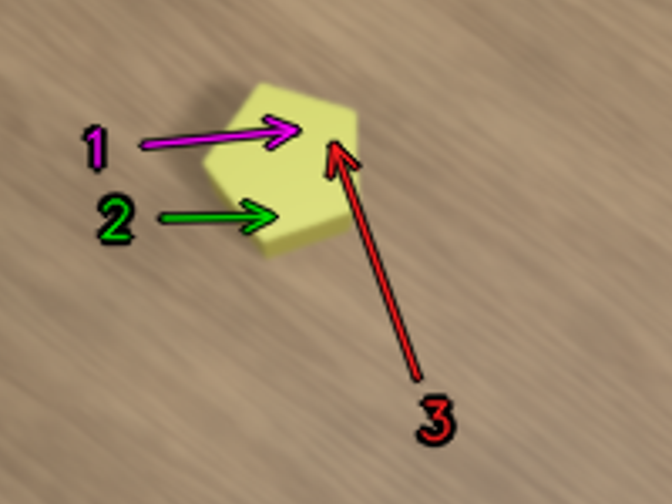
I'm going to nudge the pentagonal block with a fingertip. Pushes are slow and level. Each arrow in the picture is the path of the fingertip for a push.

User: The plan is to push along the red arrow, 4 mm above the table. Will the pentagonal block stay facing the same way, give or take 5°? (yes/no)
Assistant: no
